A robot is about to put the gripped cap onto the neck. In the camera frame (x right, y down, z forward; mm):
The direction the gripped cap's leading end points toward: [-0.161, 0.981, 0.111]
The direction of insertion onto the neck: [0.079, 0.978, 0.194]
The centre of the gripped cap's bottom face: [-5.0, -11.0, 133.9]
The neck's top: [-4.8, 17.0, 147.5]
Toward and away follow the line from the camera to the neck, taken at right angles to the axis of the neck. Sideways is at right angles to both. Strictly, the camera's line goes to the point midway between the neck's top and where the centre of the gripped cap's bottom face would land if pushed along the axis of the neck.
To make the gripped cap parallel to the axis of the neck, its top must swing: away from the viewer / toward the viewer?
toward

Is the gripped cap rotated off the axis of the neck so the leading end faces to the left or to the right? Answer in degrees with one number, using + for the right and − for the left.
-14

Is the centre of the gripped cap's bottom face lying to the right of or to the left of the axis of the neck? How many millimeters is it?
right, 2 mm

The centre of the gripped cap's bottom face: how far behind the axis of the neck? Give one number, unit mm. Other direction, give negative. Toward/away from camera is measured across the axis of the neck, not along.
-8
